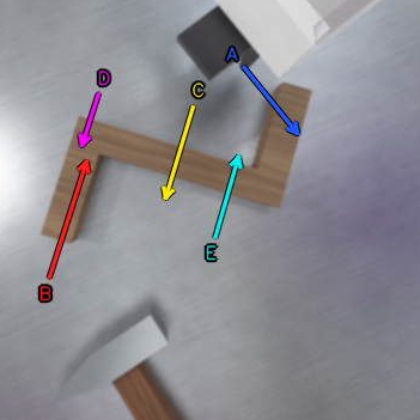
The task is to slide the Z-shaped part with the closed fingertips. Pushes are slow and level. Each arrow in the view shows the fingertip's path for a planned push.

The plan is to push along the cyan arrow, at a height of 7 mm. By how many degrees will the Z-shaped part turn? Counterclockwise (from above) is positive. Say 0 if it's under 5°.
18
